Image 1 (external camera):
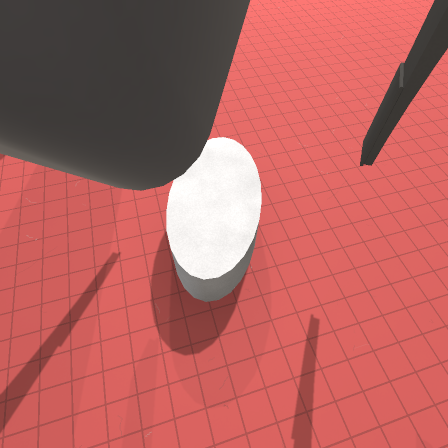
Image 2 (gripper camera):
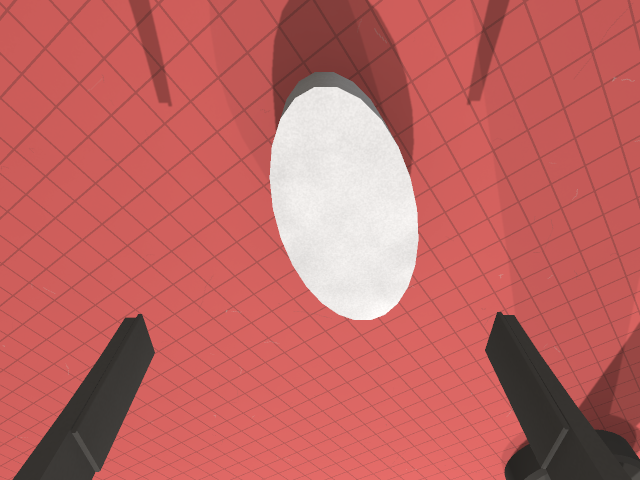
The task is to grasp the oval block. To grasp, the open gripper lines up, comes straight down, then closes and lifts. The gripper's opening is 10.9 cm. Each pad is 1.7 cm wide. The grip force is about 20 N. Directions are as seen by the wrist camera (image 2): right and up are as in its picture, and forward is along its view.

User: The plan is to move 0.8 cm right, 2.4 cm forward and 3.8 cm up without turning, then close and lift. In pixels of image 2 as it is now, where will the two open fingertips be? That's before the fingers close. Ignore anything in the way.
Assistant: (198, 219) and (484, 217)

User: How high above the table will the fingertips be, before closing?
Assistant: 2.5 cm

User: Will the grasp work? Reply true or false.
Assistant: true
